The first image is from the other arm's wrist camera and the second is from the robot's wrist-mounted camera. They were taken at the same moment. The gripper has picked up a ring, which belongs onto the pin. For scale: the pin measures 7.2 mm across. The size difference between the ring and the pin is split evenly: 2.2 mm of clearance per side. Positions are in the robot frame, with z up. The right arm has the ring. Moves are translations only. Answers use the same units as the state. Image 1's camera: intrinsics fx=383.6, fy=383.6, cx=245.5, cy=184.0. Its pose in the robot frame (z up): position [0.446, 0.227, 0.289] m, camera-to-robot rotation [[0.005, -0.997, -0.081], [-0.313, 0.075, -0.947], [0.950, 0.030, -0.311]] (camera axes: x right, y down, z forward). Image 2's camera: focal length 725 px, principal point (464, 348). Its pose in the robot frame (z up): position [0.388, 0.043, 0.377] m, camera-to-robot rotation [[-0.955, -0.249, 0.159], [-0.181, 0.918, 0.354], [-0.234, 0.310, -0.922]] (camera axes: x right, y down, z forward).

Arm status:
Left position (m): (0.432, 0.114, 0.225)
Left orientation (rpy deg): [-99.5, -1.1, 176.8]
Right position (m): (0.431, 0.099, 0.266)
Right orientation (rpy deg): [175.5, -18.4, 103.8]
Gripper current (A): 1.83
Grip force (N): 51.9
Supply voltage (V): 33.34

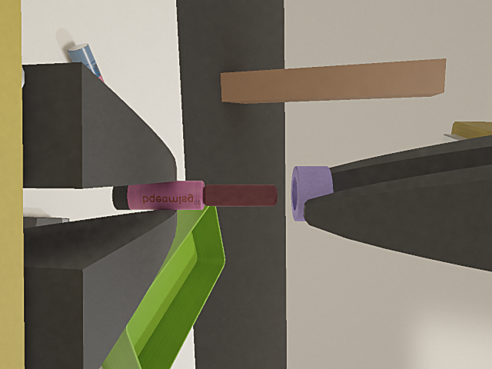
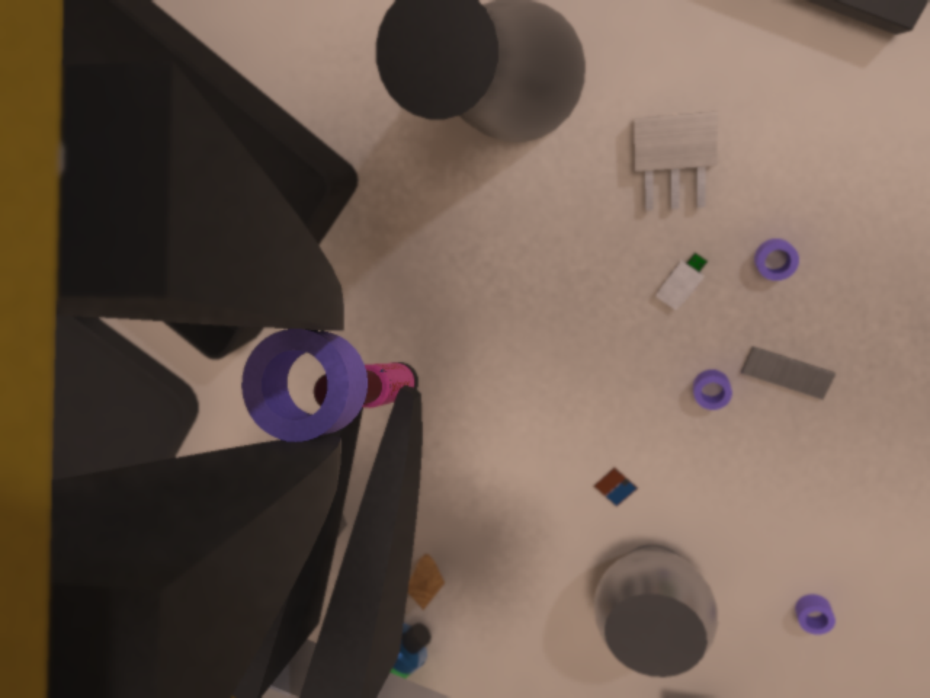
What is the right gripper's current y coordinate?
0.099 m
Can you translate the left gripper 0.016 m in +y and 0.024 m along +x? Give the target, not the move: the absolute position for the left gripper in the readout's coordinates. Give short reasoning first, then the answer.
Now at (0.432, 0.114, 0.225)
Move by (0.024, 0.016, 0.000)
x: 0.432 + 0.024 = 0.456
y: 0.114 + 0.016 = 0.130
z: 0.225 + 0.000 = 0.225
=> (0.456, 0.130, 0.225)
